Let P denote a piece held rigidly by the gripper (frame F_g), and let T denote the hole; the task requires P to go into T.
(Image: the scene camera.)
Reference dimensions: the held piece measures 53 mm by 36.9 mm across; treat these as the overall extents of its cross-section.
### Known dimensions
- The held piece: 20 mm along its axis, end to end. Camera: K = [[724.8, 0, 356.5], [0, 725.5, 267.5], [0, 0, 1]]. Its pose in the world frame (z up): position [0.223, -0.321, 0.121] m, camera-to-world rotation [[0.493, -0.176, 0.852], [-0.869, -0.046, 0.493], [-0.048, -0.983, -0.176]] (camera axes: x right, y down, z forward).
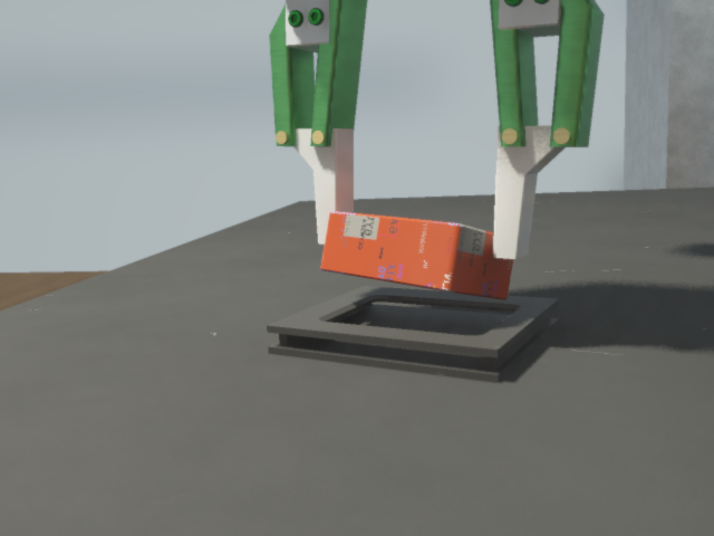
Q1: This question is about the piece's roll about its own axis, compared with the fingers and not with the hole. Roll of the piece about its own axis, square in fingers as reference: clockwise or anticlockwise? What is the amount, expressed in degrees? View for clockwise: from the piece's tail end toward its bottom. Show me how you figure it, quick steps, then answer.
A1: Across its bottom, its midline runs from (353, 275) to (479, 296)
Square in the fingers, that would run from (345, 274) to (486, 297)
So it's rolled about 11° clockwise
Answer: clockwise, 11°
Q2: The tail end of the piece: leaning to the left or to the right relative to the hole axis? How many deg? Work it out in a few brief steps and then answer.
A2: Bottom at (412, 285)
20 mm back along its center line: (421, 225)
If it were straight, that would be at (410, 225)
The difference has a component of 11.7 px to the right
At about 3.04 px/mm, that's 11.7 / 3.04 = 3.8 mm
Its tail end leans asin(3.8 / 20) = 11° that way, so its bottom points to the left
Answer: right, 11°
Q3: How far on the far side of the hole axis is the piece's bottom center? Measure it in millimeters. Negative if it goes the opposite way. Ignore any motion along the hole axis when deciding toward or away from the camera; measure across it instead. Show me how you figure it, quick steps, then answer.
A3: Bottom at (412, 285), hole at (420, 312)
Gap along the axis ≈ 8.9 mm
Pushed straight in, it lands at (413, 311)
Its miss has a component of 1.5 px further from the camera
Scale that way ≈ 0.72 px/mm
Offset = 1.5 / 0.72 = 2.1 mm
Answer: 2.1
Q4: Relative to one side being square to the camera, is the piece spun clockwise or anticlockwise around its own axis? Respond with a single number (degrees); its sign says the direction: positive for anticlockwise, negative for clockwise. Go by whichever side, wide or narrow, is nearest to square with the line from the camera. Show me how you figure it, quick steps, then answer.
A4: Across its bottom, its midline runs from (353, 275) to (479, 296)
Square to the camera, that would run from (335, 272) to (490, 297)
So it's rolled about 35° clockwise
Answer: -35
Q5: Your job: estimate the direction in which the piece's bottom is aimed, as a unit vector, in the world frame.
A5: [-0.25, 0.09, -0.96]
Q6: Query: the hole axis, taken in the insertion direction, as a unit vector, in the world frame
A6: [0.00, 0.00, -1.00]
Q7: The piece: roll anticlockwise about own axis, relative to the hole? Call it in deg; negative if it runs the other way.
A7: -11
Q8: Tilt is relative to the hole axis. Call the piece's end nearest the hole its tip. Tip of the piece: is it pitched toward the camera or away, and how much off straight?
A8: Toward, 11°
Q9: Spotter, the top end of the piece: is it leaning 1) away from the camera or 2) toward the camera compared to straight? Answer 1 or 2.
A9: 1
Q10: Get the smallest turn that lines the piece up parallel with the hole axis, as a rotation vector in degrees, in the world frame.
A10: [-5, -15, 0]
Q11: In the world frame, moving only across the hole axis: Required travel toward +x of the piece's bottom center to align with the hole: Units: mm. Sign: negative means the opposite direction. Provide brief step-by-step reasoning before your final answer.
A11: Move to the right ≈ 2.4 mm, along [0.43, -0.90, 0.00]
Move further from the camera ≈ -2.2 mm, along [0.90, 0.43, 0.00]
x: 2.4 × 0.43 + -2.2 × 0.9 = -0.9 mm
Answer: -0.9
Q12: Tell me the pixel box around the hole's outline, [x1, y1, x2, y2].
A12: [320, 295, 517, 334]
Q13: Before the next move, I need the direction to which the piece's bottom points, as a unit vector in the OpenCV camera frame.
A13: [-0.16, 0.99, 0.00]
